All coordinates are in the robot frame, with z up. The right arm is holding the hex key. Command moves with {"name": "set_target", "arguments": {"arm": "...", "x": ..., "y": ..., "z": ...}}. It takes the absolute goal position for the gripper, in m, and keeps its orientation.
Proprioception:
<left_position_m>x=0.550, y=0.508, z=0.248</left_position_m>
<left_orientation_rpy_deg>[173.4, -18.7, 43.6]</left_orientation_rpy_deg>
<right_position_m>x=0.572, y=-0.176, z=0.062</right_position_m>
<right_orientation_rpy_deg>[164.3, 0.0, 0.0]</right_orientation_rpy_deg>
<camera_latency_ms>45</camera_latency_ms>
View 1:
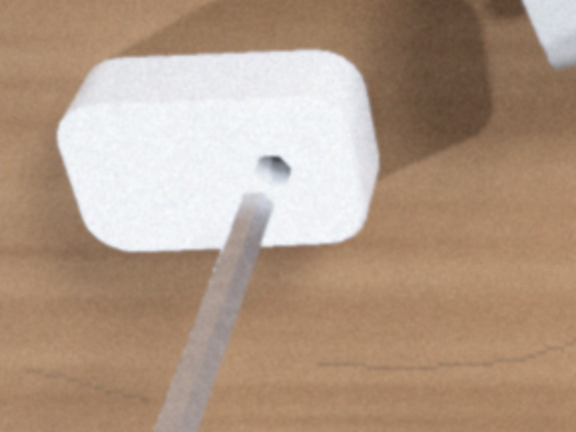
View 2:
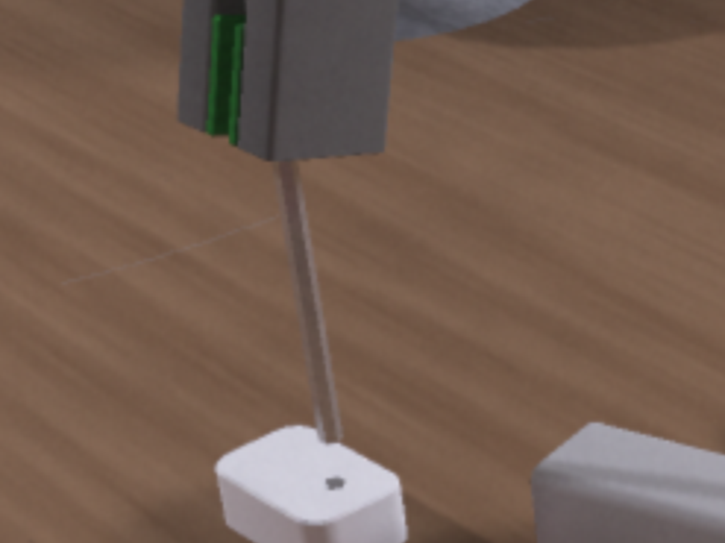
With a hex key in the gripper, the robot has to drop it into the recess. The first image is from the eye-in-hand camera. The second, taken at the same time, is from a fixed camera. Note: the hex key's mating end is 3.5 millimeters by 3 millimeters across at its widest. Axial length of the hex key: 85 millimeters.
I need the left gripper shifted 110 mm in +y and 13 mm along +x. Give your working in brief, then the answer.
Now at x=0.550, y=0.508, z=0.248
Move by x=0.013, y=0.110, z=0.000
x: 0.550 + 0.013 = 0.563
y: 0.508 + 0.110 = 0.618
z: 0.248 + 0.000 = 0.248
So: {"name": "set_target", "arguments": {"arm": "left", "x": 0.563, "y": 0.618, "z": 0.248}}
